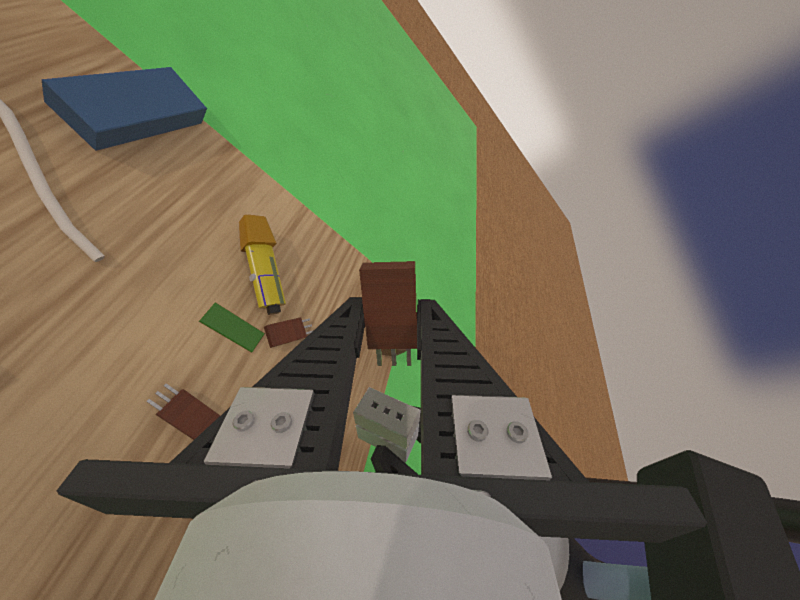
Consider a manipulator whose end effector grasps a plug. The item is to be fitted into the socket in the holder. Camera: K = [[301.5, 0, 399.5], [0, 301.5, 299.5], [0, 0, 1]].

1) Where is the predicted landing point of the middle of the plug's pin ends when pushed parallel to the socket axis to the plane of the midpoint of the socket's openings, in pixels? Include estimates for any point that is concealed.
[394, 392]

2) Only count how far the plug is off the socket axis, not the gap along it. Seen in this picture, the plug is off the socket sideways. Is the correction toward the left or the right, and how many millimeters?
Toward the left, 3.2 mm

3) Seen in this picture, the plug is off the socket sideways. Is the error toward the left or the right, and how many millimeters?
Toward the right, 3.2 mm

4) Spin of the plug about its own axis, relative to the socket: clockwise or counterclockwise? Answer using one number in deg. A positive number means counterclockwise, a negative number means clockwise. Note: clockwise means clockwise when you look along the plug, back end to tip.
23.5

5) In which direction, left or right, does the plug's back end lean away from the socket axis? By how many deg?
2.1° left

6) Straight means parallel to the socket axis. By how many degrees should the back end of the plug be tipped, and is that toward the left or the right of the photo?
2.1°, toward the right.

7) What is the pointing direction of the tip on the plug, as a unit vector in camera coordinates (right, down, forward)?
[0.05, 0.91, 0.41]

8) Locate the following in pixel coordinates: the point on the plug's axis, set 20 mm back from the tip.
[391, 313]

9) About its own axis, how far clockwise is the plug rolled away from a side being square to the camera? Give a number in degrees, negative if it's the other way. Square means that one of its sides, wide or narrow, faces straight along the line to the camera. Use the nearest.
6.0

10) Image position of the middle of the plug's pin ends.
[394, 364]

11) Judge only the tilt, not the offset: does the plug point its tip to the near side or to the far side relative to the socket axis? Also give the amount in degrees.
17.8° to the near side

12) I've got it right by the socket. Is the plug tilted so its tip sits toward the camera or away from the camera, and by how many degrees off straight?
Tip toward the camera, 17.8°

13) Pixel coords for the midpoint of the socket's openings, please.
[386, 410]

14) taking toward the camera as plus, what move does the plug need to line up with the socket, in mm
+7.3 mm

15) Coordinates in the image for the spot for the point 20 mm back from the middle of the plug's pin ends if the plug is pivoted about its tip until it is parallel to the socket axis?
[394, 325]

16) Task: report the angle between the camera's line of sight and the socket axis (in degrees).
27.8

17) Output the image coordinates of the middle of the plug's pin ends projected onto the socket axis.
[385, 383]

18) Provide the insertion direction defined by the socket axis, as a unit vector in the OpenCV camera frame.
[-0.01, 0.74, 0.67]
